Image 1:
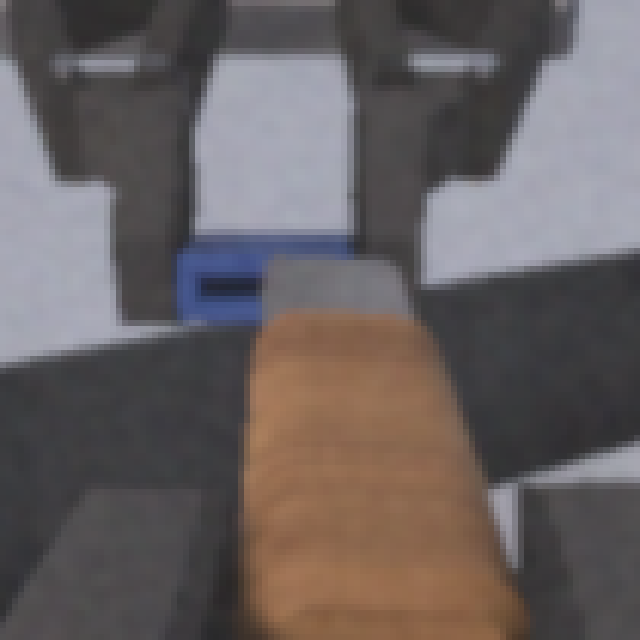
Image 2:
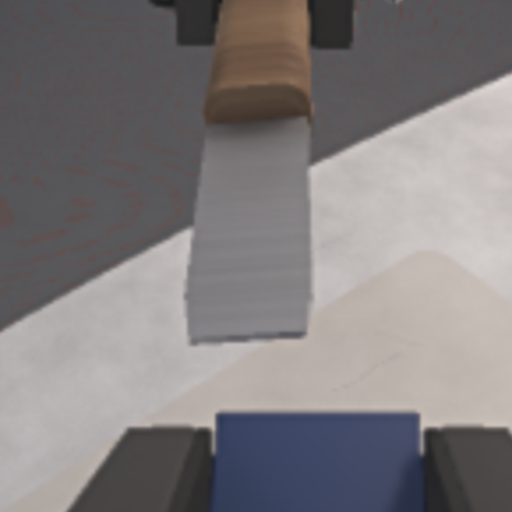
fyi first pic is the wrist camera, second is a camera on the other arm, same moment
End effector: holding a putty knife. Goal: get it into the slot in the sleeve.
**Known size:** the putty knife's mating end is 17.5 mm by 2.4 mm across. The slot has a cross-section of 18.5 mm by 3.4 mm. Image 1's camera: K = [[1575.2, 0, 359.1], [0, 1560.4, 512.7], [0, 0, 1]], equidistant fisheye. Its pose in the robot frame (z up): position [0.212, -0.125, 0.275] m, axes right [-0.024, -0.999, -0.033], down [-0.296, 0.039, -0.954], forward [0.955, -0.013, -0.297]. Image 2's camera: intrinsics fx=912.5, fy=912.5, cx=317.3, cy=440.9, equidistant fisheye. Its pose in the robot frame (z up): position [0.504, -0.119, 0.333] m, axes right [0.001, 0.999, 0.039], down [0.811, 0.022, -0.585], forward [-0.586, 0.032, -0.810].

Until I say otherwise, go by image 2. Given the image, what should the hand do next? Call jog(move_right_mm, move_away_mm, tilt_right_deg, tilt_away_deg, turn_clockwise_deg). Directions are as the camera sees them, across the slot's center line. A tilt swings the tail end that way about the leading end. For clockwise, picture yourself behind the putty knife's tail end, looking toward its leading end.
jog(9.5, 4.8, 1, -6, -4)
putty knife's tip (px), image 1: (329, 261)
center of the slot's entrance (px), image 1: (265, 289)
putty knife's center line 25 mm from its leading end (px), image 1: (335, 305)
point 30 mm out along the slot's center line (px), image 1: (256, 320)
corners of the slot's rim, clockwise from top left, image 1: (200, 277), (329, 277), (329, 300), (201, 300)
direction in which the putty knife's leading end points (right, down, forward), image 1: [-0.05, -0.37, 0.93]
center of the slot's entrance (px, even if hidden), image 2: (317, 432)
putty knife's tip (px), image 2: (246, 338)
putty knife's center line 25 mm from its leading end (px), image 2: (252, 224)
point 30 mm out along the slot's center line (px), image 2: (317, 265)
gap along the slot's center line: 11.3 mm
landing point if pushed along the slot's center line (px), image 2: (242, 408)
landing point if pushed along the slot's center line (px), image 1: (329, 252)
